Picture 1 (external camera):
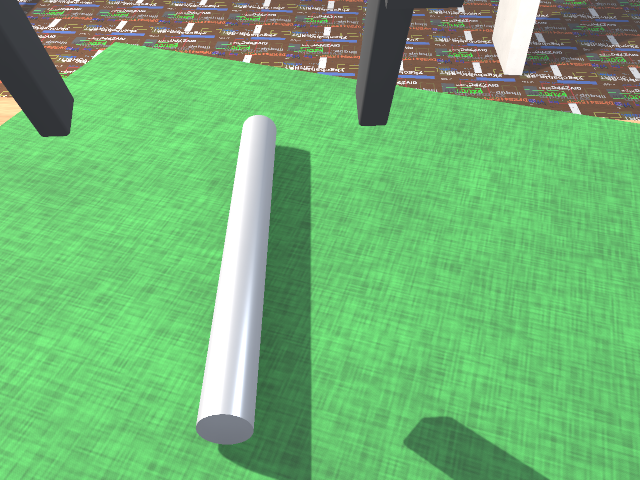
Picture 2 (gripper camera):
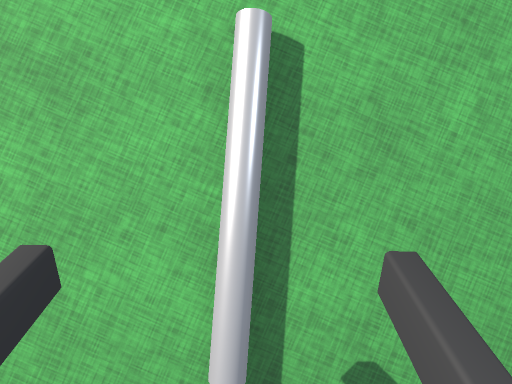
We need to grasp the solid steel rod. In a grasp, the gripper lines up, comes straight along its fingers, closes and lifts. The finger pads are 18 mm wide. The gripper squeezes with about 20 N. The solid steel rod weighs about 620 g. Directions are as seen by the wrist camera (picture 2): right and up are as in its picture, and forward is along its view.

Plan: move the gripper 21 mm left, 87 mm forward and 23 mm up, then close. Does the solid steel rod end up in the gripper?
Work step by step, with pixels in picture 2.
Open fingertips: [106, 194] and [291, 197]
Their height above the table: 14 mm
Way in: clear.
The fingers overlap it by 13 mm from their tips.
Width at the pads: 21 mm
Once gripped, the pads press on it about 10° from head-on.
Weight: about 620 g
Center of mass: [240, 195]
The pads can hold that.
Answer: Yes.

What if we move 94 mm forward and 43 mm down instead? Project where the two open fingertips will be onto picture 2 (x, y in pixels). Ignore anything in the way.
[146, 305] and [325, 308]

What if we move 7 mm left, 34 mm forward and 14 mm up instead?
[86, 216] and [335, 220]

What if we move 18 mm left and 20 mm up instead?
[4, 206] and [325, 212]

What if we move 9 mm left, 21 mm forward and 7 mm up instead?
[65, 236] and [338, 241]

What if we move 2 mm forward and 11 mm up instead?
[62, 231] and [377, 237]

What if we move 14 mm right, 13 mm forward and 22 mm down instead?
[117, 318] and [406, 322]

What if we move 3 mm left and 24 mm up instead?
[50, 193] and [371, 199]
